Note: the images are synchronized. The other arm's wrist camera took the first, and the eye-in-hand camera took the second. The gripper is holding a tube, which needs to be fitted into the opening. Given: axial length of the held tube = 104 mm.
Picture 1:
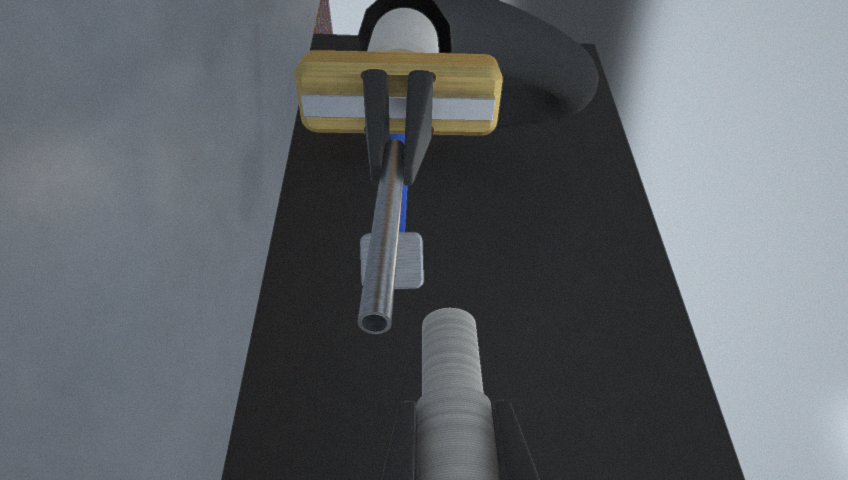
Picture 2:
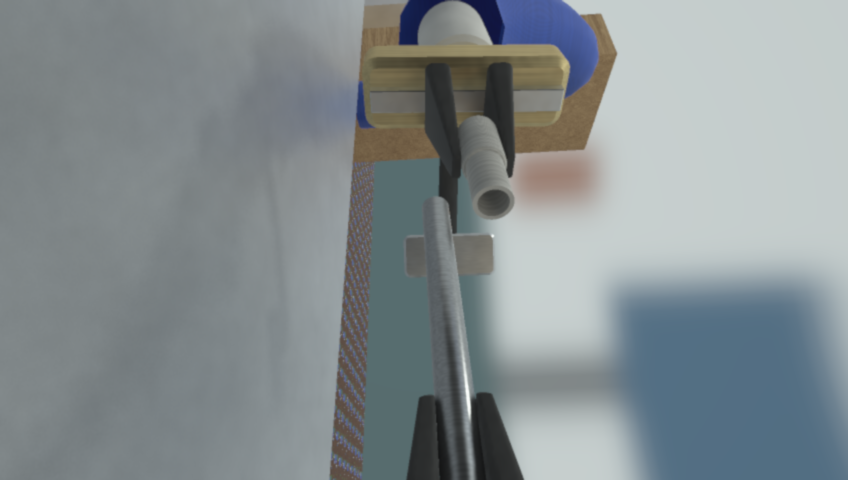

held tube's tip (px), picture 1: [374, 323]
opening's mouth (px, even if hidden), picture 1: [448, 325]
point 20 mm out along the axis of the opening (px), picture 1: [446, 277]
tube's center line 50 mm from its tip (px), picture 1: [386, 218]
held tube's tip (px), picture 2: [435, 207]
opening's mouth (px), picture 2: [493, 203]
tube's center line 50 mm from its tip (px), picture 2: [445, 310]
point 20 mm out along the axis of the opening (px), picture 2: [502, 237]
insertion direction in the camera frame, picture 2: [-0.03, -0.64, 0.76]
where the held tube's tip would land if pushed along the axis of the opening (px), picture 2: [435, 207]
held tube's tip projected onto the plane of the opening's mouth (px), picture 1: [374, 323]
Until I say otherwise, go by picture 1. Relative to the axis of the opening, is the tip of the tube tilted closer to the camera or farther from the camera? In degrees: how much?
0 degrees
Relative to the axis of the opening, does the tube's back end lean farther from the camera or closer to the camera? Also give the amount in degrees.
0 degrees
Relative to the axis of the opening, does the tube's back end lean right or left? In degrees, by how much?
right, 1 degree
